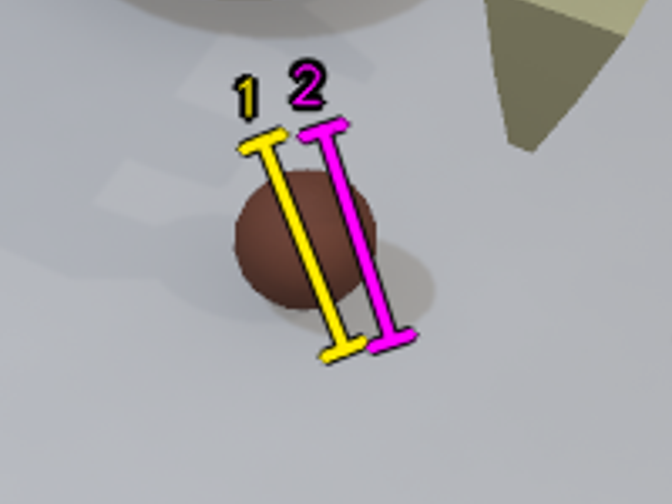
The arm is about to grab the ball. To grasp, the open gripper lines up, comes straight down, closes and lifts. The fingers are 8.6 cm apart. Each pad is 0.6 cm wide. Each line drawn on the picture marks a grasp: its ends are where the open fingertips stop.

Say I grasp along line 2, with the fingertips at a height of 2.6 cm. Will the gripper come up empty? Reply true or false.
true
